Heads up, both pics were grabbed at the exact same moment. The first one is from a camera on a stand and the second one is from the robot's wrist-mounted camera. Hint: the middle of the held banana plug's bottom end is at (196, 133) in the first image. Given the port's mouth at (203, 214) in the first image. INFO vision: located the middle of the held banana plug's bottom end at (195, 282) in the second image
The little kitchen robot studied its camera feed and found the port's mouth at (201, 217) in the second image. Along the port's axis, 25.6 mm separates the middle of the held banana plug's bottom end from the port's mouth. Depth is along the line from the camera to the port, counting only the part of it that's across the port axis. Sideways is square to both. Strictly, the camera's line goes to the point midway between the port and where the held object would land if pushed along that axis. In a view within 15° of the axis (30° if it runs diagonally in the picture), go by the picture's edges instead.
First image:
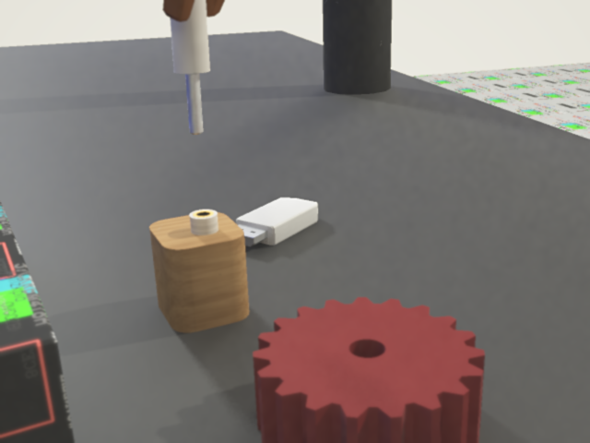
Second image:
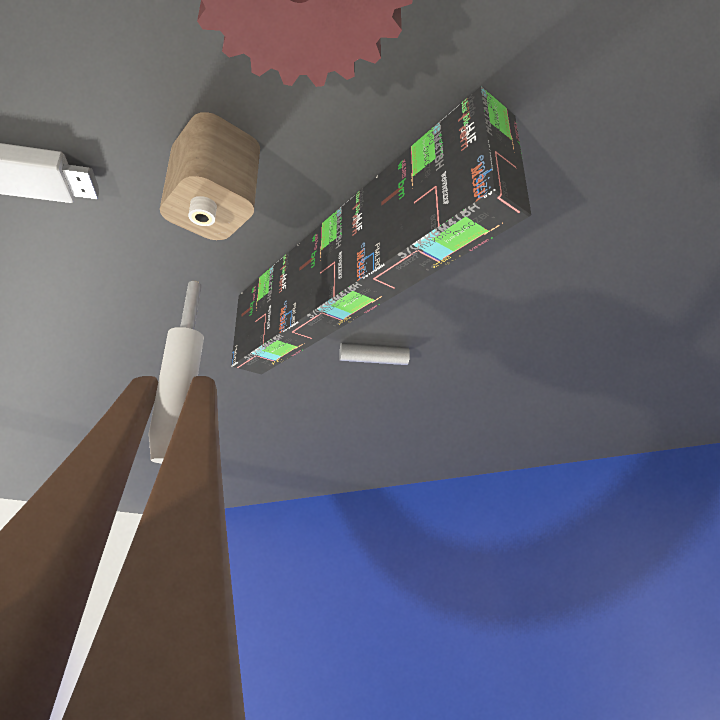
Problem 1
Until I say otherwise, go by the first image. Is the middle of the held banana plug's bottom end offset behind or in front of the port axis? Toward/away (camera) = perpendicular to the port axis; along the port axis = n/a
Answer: in front

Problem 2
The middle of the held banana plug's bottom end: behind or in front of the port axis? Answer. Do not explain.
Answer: in front

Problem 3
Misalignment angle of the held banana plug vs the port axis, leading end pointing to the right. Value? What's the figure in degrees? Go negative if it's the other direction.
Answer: -1

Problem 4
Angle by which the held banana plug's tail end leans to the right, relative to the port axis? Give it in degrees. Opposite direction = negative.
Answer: +1

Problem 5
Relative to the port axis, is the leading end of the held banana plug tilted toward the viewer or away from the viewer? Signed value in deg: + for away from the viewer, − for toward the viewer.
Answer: -1
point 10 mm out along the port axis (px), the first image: (200, 183)
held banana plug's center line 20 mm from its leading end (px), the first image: (191, 64)
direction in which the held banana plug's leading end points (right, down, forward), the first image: [0.02, 0.94, 0.33]
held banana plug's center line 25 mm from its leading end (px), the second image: (182, 356)
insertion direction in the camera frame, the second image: [0.00, -0.92, 0.40]
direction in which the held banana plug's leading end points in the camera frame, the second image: [0.02, -0.92, 0.40]
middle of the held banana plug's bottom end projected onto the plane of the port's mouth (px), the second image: (205, 216)
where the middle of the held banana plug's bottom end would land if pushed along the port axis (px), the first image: (203, 215)

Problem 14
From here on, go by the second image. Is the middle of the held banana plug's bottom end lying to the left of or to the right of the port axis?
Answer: right

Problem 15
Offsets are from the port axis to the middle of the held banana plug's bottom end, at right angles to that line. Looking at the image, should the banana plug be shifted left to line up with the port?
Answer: Yes
